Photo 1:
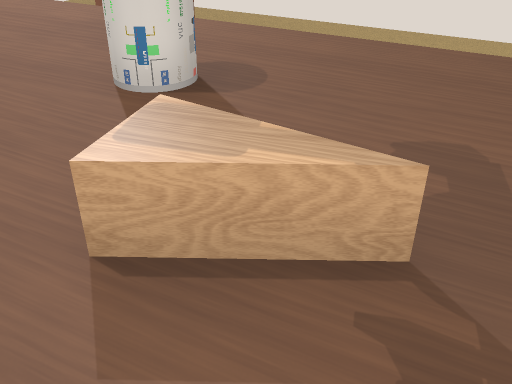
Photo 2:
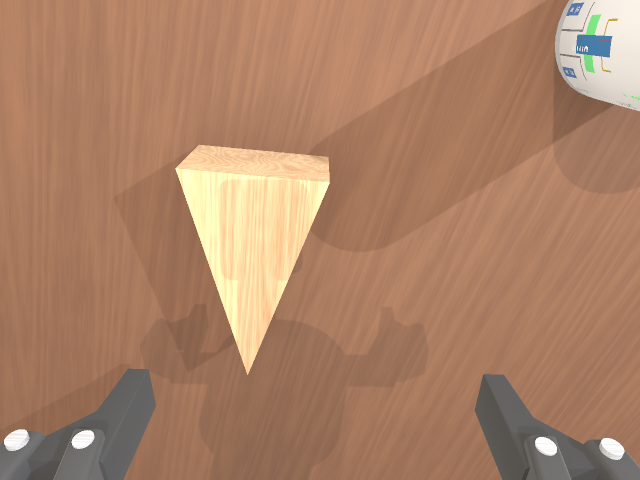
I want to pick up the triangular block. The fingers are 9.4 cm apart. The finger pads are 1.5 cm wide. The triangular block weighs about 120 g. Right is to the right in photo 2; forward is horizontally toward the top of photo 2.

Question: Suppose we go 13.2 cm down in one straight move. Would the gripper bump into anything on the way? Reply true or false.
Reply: true
